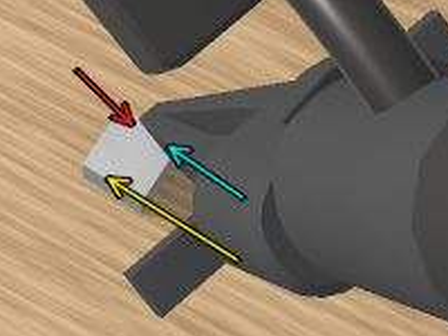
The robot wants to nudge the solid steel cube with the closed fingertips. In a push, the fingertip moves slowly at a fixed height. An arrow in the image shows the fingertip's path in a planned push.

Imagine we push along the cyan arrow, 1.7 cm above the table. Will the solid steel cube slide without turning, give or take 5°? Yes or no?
No

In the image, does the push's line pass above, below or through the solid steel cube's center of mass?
Above it

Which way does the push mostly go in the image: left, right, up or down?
left
